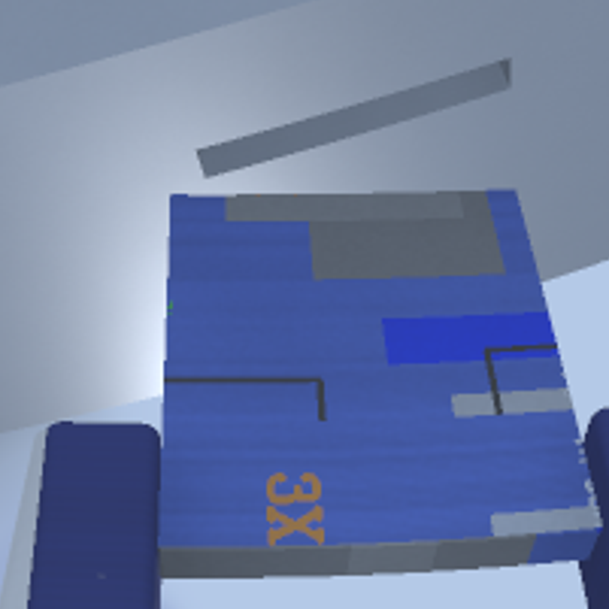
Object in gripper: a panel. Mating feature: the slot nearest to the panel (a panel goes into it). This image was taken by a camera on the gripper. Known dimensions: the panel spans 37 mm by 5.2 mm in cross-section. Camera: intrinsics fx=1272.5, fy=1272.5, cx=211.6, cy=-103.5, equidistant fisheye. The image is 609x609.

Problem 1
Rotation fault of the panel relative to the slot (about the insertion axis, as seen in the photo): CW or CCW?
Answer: CW
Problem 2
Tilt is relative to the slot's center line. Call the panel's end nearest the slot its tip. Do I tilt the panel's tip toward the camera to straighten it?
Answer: Yes.
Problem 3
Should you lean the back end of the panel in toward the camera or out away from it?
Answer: away
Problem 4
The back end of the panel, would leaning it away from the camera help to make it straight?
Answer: Yes
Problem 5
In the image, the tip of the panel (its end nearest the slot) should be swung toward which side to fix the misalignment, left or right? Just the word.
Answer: left
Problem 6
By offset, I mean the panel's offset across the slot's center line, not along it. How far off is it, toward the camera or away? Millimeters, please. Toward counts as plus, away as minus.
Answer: +3.9 mm
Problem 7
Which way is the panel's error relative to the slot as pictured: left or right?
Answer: Left
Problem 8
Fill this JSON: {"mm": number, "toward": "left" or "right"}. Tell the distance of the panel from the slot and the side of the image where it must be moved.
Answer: {"mm": 4.8, "toward": "right"}
